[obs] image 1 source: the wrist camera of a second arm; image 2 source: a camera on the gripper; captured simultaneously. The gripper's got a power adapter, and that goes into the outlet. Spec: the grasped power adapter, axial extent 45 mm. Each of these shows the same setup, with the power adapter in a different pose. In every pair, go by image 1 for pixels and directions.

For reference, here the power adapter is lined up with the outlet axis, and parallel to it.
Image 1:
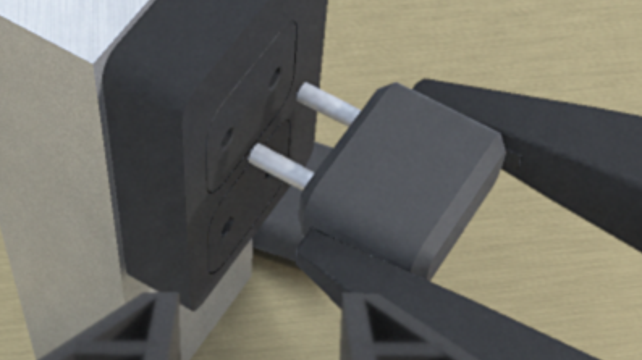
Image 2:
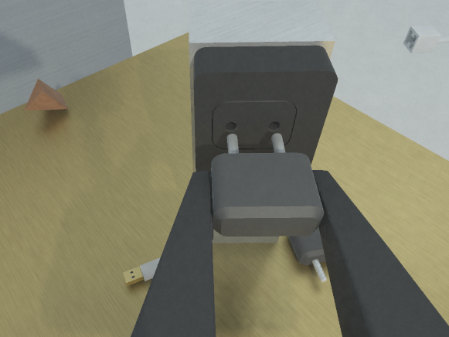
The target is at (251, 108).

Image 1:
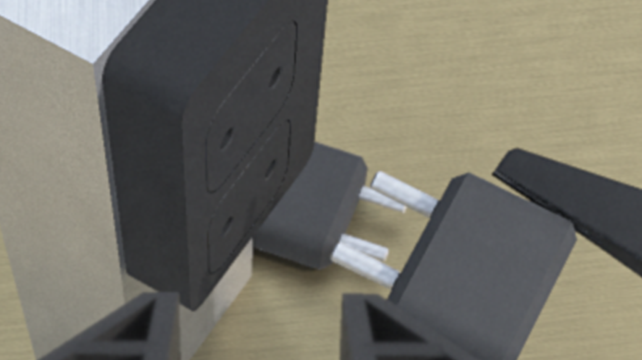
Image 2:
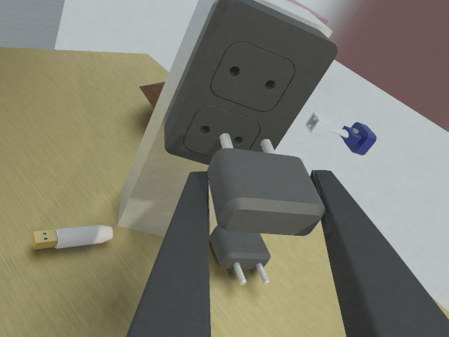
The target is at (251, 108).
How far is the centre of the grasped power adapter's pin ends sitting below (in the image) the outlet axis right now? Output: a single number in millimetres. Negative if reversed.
10

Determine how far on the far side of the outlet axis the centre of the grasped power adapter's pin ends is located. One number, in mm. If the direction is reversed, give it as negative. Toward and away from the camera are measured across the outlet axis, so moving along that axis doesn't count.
14

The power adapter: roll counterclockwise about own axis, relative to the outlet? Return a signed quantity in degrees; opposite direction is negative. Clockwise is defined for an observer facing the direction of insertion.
8.7

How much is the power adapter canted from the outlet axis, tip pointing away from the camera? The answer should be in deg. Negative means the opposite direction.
-6.5
